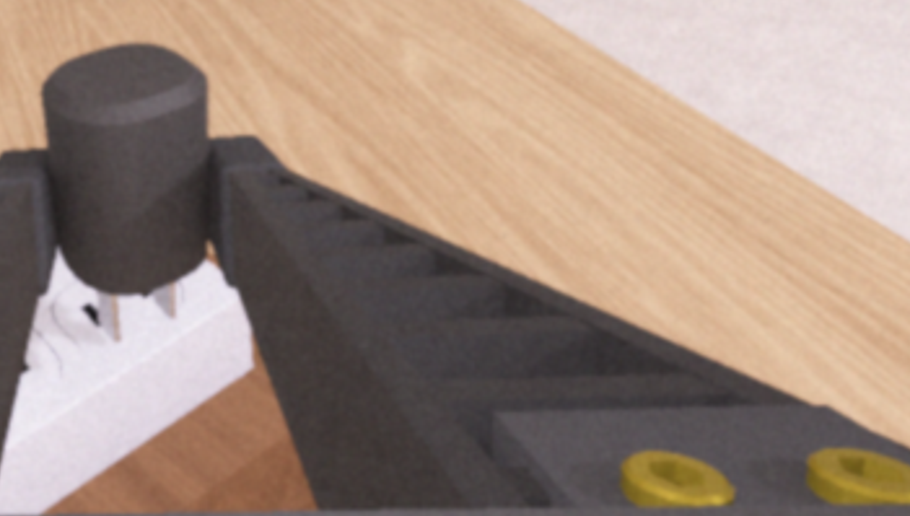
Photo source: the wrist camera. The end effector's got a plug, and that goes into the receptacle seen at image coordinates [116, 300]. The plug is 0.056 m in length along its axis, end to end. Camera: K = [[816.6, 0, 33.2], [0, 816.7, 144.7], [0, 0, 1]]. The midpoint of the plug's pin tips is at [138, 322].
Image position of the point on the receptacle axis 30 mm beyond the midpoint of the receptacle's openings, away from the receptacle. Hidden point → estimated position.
[96, 200]
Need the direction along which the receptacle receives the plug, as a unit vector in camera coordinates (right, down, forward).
[0.20, 0.79, 0.58]
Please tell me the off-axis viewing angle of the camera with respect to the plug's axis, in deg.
47 degrees
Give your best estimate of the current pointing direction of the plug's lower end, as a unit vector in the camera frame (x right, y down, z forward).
[0.11, 0.85, 0.51]
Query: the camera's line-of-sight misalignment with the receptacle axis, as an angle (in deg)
43 degrees
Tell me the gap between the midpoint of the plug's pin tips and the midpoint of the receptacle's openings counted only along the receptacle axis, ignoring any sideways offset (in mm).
11 mm
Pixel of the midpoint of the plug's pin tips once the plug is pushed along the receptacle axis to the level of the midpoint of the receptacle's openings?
[144, 358]
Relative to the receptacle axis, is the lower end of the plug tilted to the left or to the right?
Left
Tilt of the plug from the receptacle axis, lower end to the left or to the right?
Left
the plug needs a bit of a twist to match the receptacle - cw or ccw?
ccw
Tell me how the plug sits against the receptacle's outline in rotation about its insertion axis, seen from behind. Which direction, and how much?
Clockwise, 5 degrees
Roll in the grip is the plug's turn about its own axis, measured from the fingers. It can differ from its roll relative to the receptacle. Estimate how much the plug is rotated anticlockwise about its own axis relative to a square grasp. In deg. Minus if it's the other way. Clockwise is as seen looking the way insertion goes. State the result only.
+28
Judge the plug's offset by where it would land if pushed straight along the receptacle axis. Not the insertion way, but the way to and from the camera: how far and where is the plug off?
17 mm too close to the camera
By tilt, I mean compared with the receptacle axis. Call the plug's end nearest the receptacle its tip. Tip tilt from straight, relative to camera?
5° toward the camera.
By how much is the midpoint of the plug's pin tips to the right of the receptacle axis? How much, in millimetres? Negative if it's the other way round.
+4
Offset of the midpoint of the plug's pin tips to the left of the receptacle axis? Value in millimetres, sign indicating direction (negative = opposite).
-4
